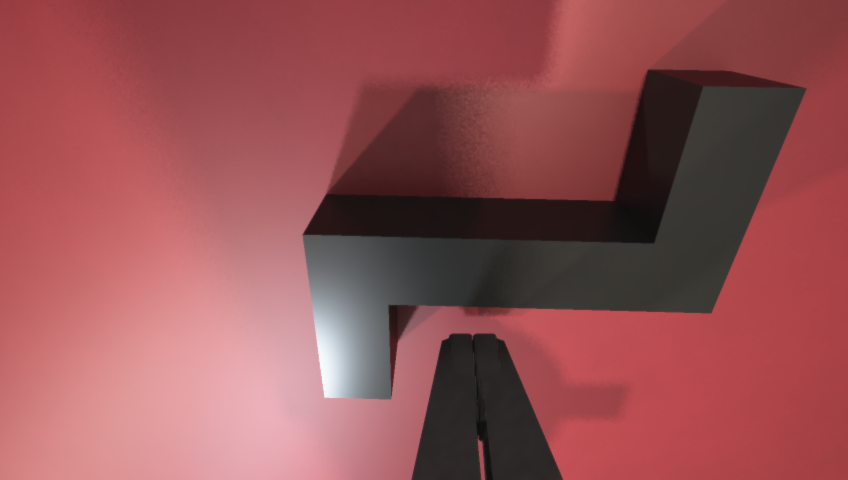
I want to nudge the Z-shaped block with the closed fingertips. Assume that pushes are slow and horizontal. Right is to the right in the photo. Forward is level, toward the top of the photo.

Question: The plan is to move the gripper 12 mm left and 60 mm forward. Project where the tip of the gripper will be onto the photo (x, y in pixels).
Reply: [433, 145]

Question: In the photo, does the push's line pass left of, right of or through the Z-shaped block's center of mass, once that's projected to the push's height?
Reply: Left of it

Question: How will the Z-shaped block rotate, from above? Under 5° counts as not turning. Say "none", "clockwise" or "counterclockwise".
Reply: clockwise

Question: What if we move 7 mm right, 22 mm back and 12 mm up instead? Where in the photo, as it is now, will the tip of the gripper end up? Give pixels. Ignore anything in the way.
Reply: [495, 427]

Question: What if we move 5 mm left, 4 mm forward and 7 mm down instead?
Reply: [454, 316]

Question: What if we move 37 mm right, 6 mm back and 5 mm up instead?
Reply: [601, 374]
